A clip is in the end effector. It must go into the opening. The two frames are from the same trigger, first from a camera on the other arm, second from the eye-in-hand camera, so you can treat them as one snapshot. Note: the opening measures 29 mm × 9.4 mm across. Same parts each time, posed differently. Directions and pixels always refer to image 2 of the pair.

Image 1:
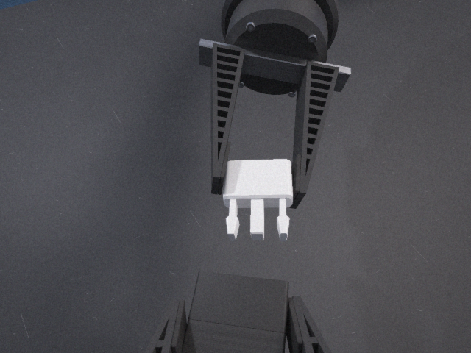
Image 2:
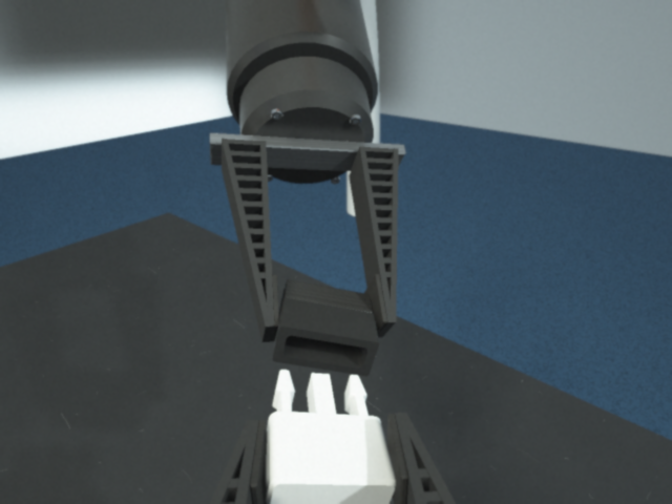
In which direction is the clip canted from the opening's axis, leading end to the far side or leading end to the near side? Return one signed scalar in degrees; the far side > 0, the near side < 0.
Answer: -1.1

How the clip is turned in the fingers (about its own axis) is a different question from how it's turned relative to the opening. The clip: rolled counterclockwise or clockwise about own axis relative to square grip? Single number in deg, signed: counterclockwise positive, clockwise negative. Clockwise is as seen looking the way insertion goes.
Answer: -13.4

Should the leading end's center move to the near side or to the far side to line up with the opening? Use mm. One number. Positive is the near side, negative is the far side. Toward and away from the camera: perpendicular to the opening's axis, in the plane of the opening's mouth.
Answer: -3

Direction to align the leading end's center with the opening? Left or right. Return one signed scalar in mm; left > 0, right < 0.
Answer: -3
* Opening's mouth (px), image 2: (325, 352)
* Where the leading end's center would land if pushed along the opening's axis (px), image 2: (318, 344)
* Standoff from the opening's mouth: 19 mm

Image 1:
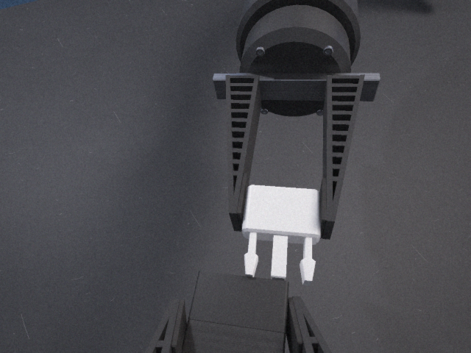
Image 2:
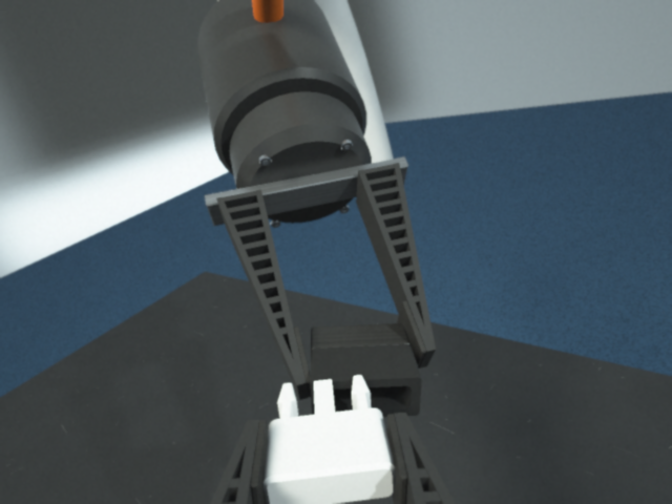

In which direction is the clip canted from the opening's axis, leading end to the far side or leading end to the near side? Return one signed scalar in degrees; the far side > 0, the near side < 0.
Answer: 4.0

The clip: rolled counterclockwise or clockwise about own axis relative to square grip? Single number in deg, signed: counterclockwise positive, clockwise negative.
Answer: 3.6

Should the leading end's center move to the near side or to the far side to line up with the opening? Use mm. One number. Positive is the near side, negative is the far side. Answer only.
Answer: -6

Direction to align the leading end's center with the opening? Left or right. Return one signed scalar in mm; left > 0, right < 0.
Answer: -13
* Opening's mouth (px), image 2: (366, 399)
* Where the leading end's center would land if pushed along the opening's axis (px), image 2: (323, 388)
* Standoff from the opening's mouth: 1 mm

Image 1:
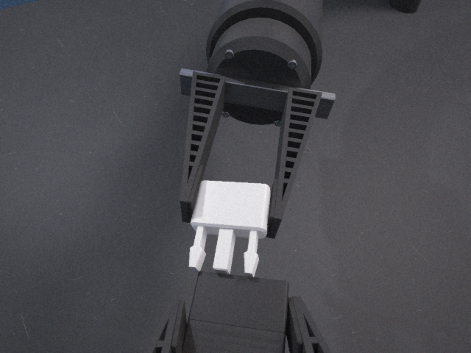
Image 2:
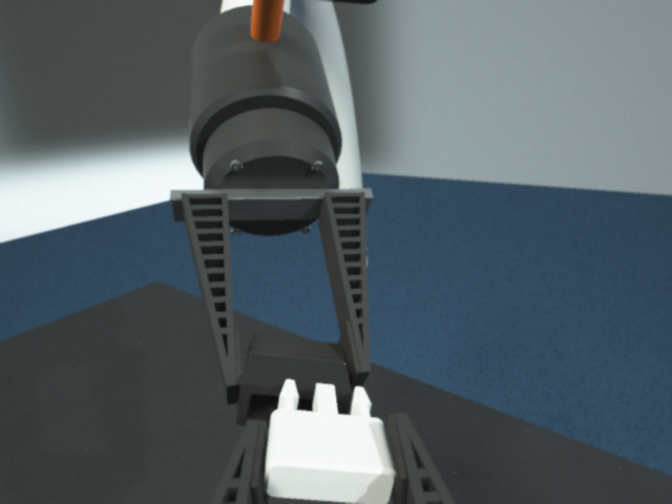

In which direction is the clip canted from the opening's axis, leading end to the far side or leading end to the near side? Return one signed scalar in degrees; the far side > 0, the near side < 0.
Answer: 3.9

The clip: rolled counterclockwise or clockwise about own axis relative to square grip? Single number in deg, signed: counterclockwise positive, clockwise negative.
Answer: -10.8

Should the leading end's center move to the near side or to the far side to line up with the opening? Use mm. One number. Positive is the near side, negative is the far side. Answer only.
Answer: -6

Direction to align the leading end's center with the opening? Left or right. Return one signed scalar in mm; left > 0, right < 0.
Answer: 9
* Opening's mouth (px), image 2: (293, 410)
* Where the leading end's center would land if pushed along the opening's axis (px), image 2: (323, 393)
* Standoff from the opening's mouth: 0 mm

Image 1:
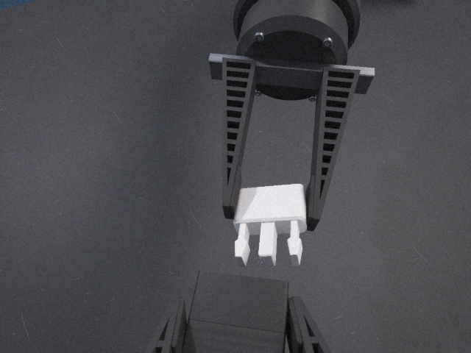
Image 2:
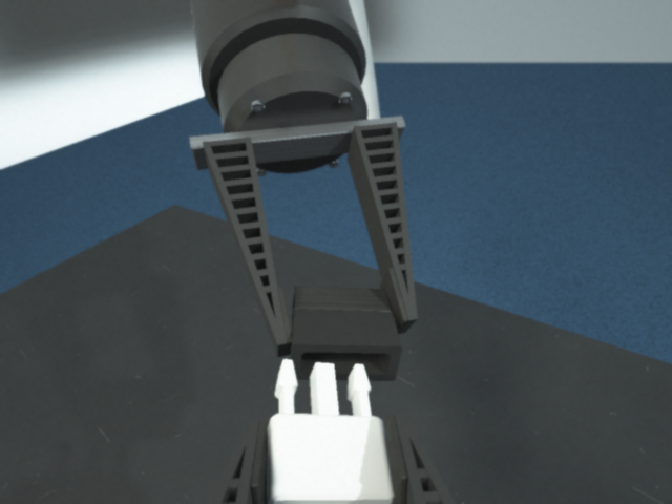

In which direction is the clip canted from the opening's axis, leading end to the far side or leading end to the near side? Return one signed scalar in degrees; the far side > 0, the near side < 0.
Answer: -12.6

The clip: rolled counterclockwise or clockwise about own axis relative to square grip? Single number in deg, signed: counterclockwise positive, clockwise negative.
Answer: -15.0

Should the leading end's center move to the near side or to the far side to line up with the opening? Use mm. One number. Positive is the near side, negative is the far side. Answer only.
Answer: -6

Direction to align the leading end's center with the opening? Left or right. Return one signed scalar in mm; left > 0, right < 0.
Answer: -8
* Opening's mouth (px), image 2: (345, 363)
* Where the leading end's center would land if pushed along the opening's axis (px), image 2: (320, 351)
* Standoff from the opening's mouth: 8 mm
